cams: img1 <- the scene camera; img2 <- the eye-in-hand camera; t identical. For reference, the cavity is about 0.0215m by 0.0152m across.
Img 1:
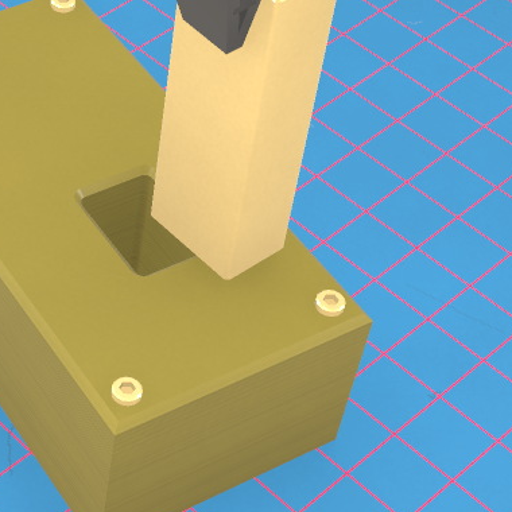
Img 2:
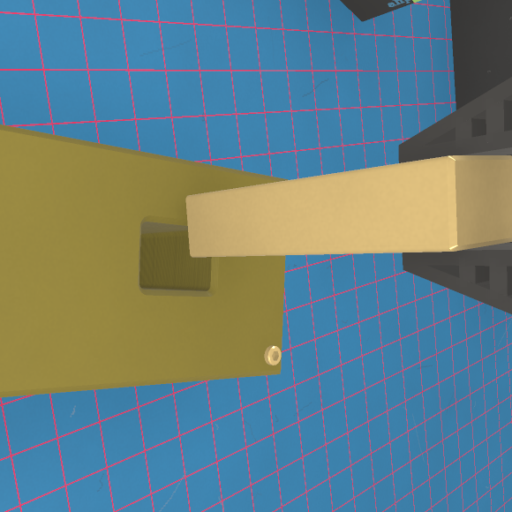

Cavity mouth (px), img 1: [144, 219]
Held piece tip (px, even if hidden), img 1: [216, 232]
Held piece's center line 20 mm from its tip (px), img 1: [229, 150]
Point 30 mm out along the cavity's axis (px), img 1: [162, 94]
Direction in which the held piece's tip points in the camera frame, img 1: [-0.01, 0.68, 0.73]
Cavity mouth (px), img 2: [181, 257]
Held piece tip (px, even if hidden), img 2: [218, 224]
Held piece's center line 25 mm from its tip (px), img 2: [302, 216]
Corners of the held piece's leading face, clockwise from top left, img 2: [186, 199], [245, 196], [248, 247], [190, 254]
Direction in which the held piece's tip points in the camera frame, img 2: [-0.56, -0.04, 0.83]
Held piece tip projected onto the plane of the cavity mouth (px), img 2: [213, 224]
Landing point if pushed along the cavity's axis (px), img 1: [214, 239]
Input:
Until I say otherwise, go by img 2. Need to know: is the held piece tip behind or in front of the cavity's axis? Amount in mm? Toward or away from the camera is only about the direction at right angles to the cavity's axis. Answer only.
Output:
10.8 mm behind
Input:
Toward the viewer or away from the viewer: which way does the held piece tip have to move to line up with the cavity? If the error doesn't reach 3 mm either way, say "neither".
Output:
Toward
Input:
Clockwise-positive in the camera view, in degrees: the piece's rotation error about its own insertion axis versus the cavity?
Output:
-8°
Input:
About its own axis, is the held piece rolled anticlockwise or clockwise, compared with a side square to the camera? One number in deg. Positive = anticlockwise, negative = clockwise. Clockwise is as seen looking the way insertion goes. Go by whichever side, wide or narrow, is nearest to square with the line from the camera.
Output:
0
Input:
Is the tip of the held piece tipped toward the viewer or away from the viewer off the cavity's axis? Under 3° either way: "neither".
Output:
neither
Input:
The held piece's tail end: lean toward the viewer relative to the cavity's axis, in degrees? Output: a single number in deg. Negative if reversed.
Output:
1
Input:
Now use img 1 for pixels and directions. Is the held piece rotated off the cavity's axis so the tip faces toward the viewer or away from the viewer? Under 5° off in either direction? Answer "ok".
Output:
ok
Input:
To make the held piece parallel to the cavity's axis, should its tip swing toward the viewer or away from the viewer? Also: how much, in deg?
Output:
1° away
